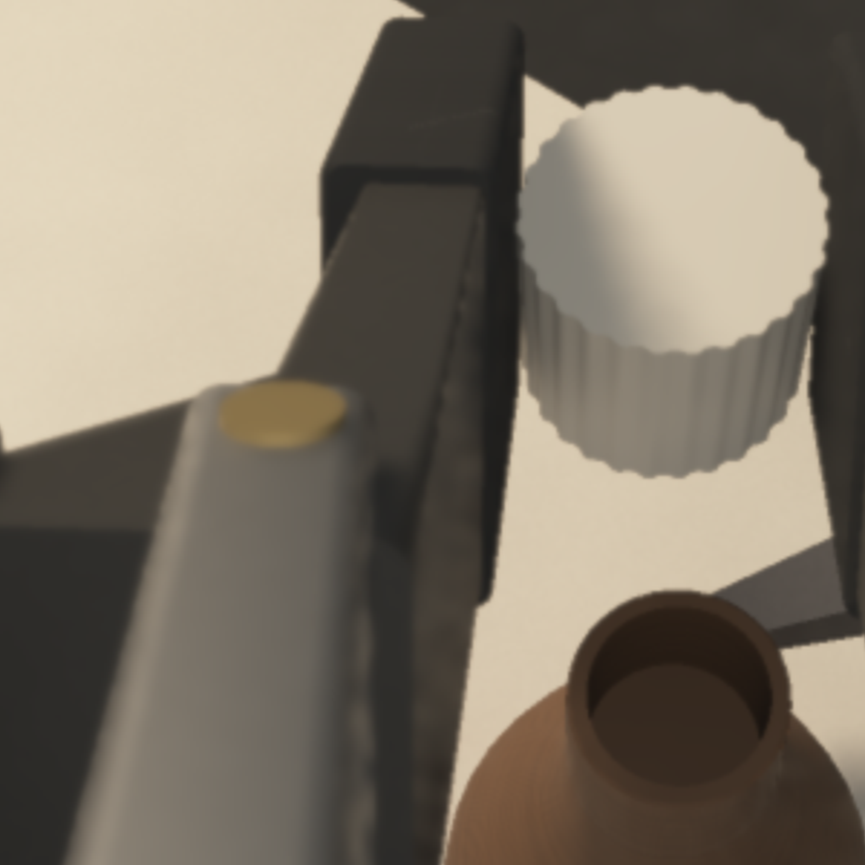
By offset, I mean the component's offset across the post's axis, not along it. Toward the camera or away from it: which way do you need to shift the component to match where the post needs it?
Toward
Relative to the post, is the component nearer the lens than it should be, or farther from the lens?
Farther
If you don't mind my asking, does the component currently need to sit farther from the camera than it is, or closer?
closer
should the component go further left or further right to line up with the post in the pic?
further right
